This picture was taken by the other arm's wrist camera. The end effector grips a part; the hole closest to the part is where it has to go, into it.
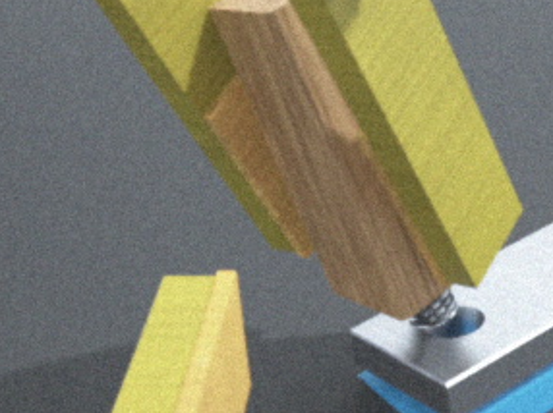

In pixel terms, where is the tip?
[433, 314]

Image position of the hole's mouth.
[454, 321]

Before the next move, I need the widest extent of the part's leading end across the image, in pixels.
51 px

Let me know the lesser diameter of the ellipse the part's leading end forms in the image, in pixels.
26 px

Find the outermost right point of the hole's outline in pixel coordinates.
[485, 316]

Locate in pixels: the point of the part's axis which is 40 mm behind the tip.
[352, 126]

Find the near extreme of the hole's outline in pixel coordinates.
[457, 337]

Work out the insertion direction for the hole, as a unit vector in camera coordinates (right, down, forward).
[0.14, 0.85, 0.51]

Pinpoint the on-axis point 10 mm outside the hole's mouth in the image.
[447, 275]

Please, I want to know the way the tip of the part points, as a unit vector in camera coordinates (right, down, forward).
[0.33, 0.78, 0.53]

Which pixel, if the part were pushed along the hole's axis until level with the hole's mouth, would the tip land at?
[435, 323]

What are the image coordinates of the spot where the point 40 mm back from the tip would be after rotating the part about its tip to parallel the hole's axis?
[398, 111]

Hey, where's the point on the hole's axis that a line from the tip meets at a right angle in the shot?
[453, 313]

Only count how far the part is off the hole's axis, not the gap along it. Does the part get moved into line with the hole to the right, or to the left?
right

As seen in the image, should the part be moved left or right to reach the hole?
Right

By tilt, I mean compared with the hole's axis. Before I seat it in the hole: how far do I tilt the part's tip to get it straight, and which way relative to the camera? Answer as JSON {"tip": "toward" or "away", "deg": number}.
{"tip": "toward", "deg": 2}

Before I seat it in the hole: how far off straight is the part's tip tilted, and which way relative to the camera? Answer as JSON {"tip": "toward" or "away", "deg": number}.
{"tip": "away", "deg": 2}

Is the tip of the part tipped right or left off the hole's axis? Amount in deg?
Right, 11°

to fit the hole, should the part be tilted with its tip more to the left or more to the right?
left
